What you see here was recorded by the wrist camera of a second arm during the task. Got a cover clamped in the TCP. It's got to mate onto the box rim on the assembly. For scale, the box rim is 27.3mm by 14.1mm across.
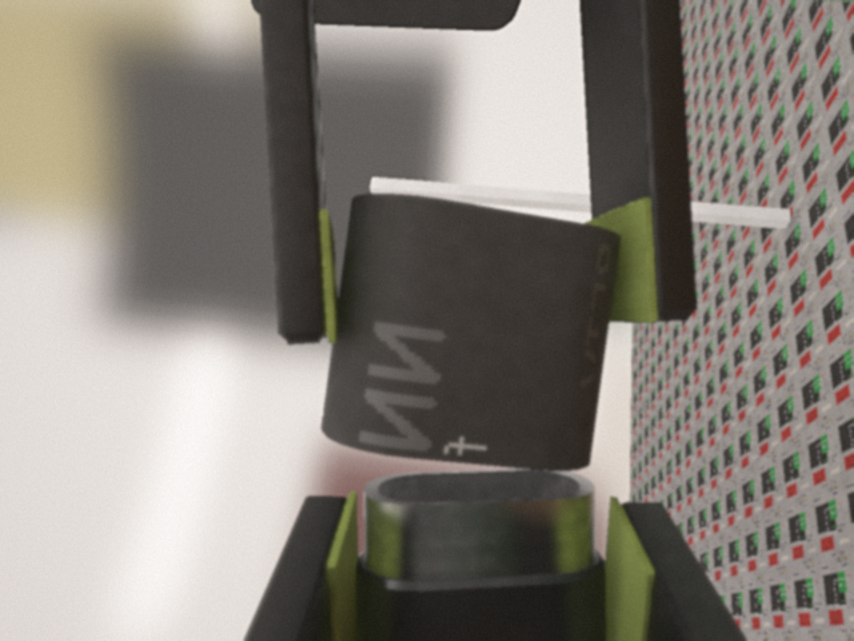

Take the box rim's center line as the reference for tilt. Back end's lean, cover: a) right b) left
a

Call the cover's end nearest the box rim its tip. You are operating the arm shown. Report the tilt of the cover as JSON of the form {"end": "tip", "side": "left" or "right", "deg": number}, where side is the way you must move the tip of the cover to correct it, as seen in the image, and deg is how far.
{"end": "tip", "side": "right", "deg": 8}

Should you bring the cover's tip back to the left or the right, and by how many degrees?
The right, 8°

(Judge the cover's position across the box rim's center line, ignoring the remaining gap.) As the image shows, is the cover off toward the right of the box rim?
No

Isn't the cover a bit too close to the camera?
No

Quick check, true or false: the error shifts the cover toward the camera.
False
